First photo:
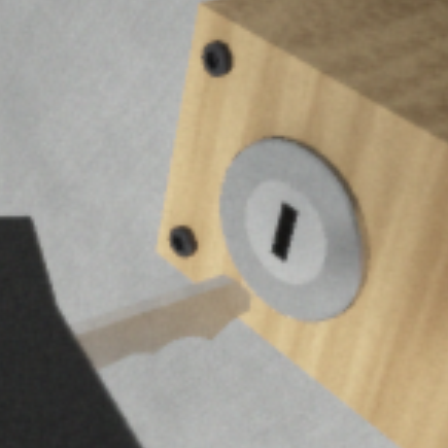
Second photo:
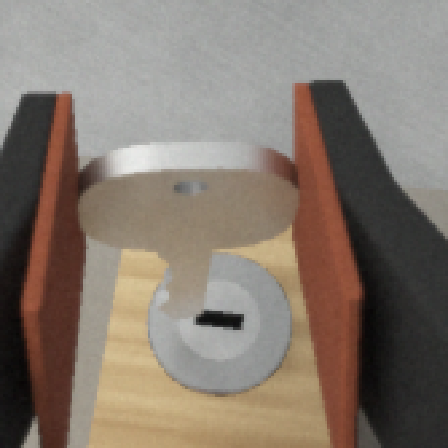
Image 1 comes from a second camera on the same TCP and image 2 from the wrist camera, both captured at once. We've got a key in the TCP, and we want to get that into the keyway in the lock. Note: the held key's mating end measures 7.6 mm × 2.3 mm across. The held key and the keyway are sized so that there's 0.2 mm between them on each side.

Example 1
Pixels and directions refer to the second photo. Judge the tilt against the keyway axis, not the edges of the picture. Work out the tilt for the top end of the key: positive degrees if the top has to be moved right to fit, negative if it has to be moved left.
-5°

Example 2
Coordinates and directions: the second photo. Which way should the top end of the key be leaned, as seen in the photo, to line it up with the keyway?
Left

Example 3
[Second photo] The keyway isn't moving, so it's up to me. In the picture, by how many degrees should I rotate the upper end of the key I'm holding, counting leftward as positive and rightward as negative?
5°

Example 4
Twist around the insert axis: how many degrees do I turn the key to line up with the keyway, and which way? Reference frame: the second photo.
10°, clockwise

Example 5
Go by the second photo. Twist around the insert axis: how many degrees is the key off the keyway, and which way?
10°, counterclockwise

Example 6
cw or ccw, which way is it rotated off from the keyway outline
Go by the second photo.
ccw

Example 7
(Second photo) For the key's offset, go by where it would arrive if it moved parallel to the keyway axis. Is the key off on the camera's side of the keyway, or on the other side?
the camera's side

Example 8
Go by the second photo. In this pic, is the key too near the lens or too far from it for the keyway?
Too near

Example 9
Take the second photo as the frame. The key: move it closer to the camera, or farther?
Farther

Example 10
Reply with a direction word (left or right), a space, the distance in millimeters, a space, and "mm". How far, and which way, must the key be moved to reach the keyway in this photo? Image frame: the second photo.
right 7 mm

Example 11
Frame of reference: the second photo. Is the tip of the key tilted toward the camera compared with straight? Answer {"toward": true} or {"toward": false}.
{"toward": false}

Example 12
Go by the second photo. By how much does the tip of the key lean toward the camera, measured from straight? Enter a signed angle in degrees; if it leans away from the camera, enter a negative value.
-4°
